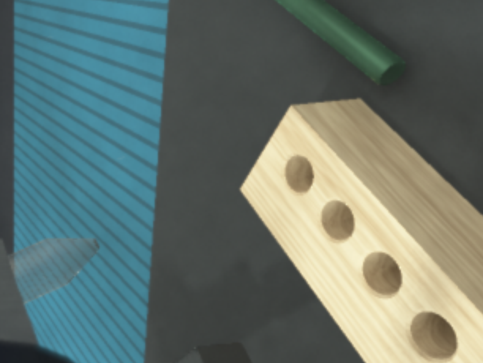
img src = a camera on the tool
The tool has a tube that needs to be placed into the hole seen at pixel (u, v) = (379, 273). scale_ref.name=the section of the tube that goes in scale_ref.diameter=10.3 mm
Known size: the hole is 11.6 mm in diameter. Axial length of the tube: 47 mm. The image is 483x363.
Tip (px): (96, 243)
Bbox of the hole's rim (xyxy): [360, 251, 399, 295]
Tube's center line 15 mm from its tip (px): (31, 272)
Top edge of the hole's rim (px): (372, 252)
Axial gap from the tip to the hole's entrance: 82.9 mm
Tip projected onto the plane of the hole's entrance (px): (404, 196)
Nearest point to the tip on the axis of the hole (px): (89, 330)
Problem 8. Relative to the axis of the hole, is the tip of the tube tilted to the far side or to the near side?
Near side
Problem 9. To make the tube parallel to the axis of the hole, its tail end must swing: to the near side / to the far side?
Near side
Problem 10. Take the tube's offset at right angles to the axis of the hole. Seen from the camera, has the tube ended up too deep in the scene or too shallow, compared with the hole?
Too shallow
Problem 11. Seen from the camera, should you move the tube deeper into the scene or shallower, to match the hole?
Deeper
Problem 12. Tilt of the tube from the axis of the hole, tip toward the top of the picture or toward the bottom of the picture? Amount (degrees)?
Up, 14 degrees
